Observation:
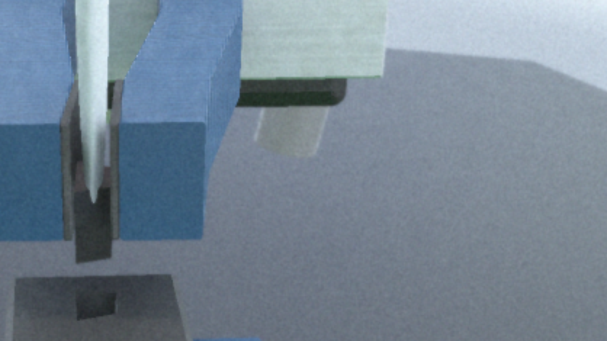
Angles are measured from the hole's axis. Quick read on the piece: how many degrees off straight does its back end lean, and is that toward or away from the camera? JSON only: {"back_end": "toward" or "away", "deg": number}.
{"back_end": "toward", "deg": 8}
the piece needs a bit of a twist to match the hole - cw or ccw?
ccw
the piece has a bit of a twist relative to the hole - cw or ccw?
cw
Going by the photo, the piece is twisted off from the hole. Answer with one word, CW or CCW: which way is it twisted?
CW
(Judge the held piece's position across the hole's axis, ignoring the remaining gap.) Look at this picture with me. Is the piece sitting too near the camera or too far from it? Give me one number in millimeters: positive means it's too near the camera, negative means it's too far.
-1.3 mm
